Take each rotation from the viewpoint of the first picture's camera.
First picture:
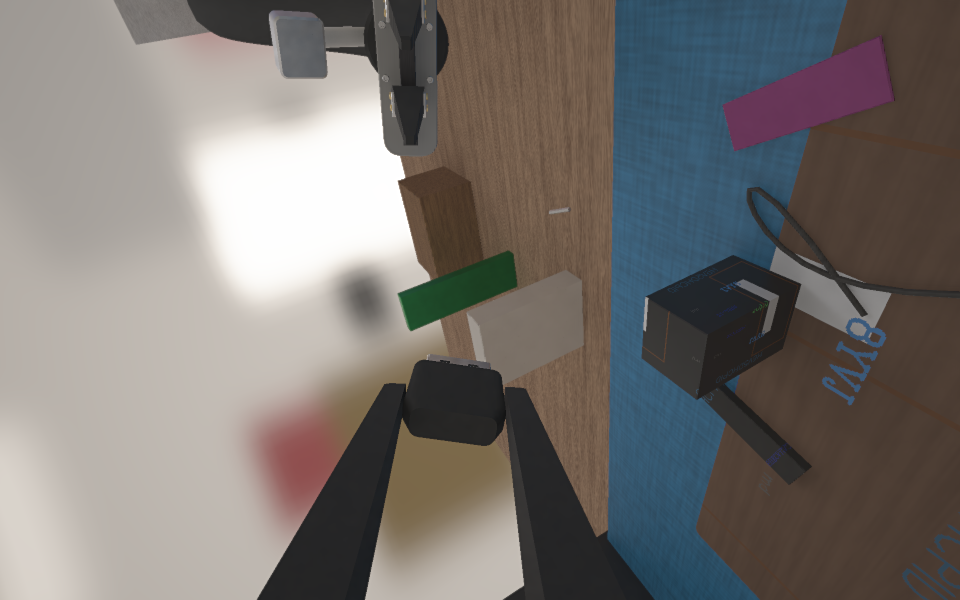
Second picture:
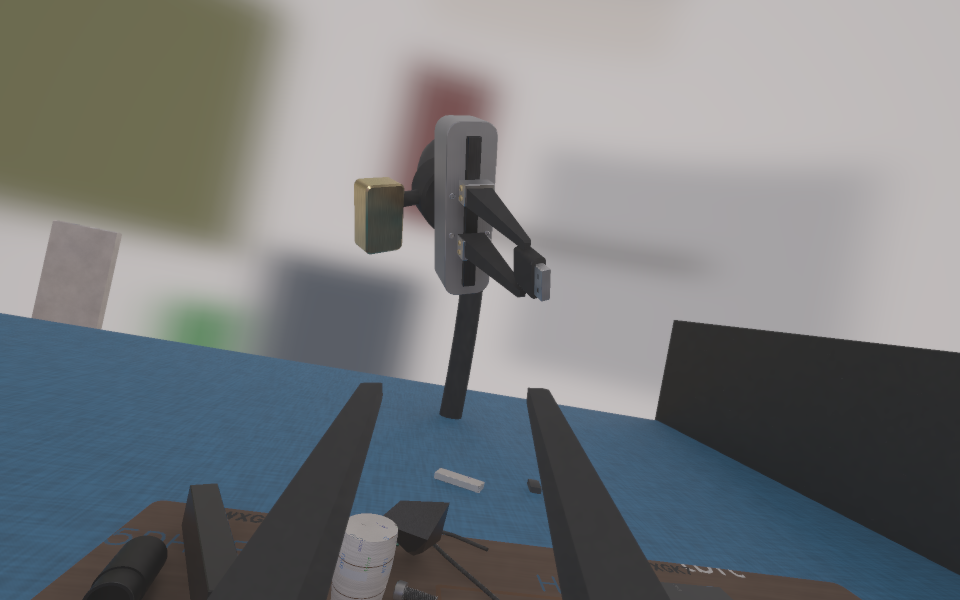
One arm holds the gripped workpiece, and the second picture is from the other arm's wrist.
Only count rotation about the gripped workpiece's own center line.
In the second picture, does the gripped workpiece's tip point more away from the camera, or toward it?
Toward
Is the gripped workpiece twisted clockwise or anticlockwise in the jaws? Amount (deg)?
Clockwise, 6.3 degrees
